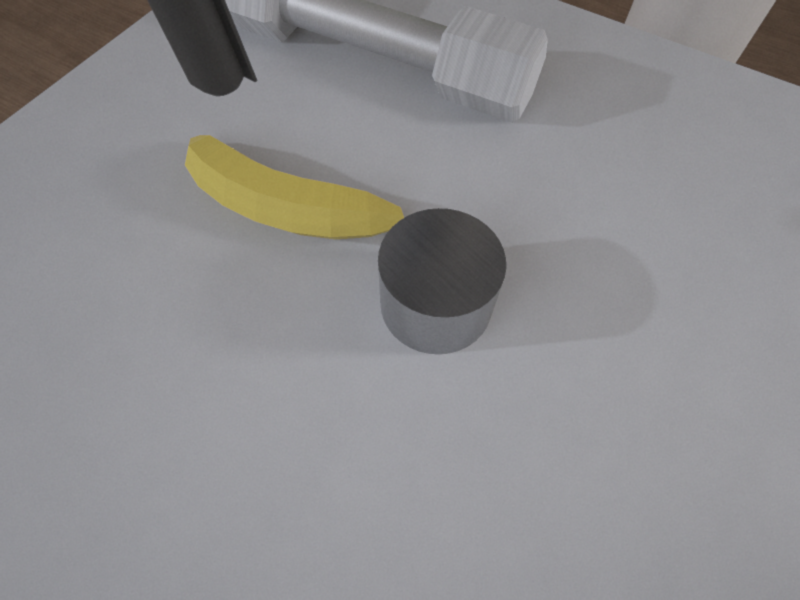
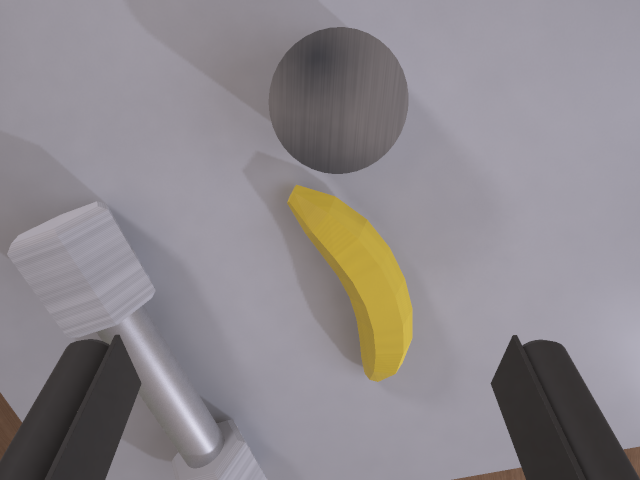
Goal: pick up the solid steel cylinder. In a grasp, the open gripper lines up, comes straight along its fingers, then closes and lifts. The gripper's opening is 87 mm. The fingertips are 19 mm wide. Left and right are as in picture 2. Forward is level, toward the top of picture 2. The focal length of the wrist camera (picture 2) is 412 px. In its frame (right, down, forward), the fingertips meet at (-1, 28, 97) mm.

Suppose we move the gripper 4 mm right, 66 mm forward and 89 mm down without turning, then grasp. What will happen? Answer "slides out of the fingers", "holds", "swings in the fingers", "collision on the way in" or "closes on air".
holds
